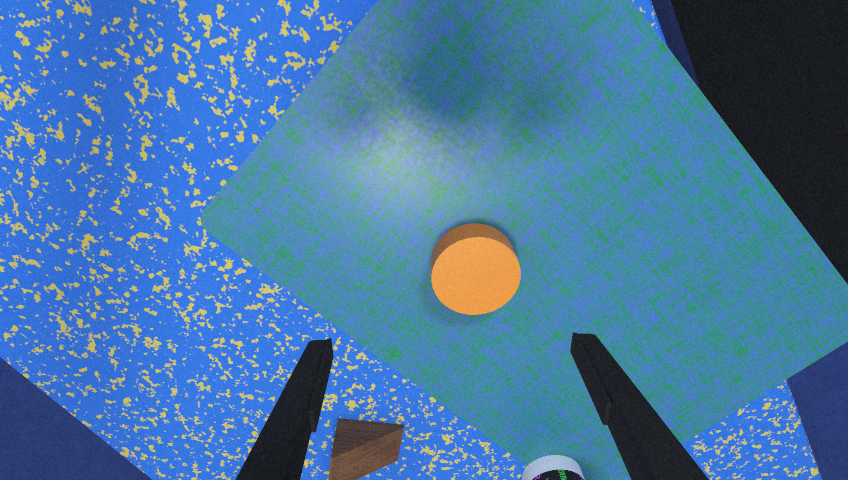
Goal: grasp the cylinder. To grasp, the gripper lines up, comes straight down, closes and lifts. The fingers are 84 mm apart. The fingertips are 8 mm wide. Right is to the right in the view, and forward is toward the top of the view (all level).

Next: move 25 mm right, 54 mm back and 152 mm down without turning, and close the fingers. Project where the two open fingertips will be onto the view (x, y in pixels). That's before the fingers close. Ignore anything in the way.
[410, 271] and [533, 268]

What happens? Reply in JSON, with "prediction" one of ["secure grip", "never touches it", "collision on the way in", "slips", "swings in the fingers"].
{"prediction": "secure grip"}

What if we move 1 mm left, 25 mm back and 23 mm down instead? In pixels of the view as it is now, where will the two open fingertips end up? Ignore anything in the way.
[342, 360] and [544, 355]

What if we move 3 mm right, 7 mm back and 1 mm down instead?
[343, 362] and [577, 357]

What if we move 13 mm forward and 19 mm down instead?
[337, 287] and [561, 282]

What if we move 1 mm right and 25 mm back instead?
[340, 401] and [564, 396]

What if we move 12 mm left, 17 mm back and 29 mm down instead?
[317, 336] and [517, 331]

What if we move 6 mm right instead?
[351, 347] and [589, 341]

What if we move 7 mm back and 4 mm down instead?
[335, 356] and [565, 350]

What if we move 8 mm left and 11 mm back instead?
[312, 371] and [544, 365]
